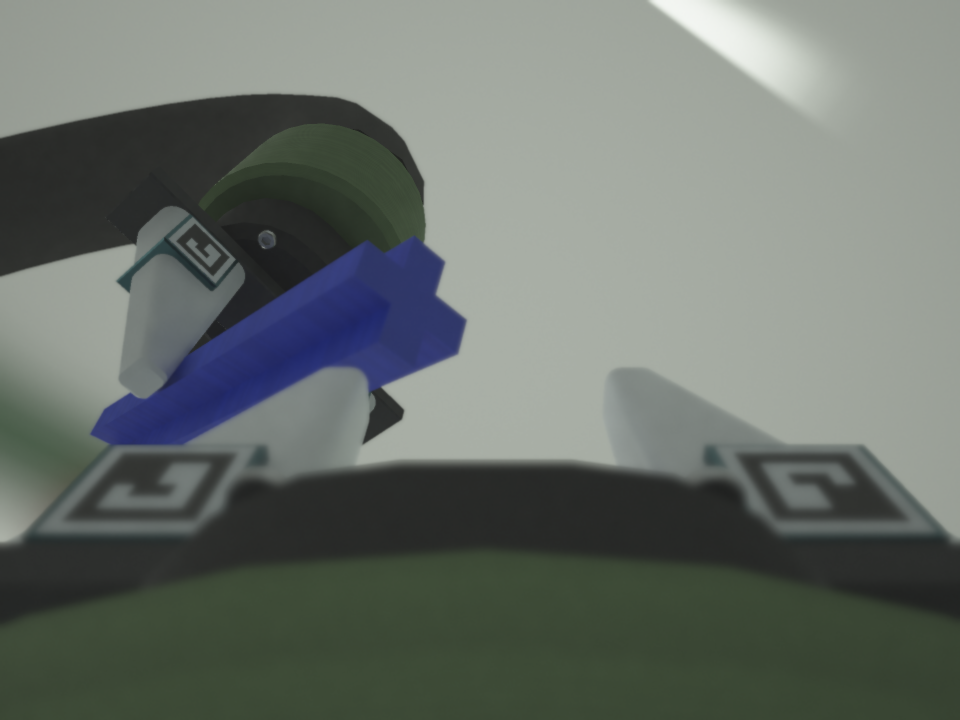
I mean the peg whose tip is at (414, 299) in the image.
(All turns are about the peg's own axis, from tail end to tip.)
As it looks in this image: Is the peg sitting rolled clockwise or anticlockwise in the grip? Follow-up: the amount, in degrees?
anticlockwise, 12.6°
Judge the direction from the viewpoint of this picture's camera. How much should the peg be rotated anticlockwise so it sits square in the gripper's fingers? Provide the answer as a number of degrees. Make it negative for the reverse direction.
-12.6
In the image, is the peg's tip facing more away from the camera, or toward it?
toward
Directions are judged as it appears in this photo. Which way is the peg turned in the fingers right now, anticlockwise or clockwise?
anticlockwise
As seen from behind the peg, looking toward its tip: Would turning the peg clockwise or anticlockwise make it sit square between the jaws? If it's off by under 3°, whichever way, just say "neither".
anticlockwise
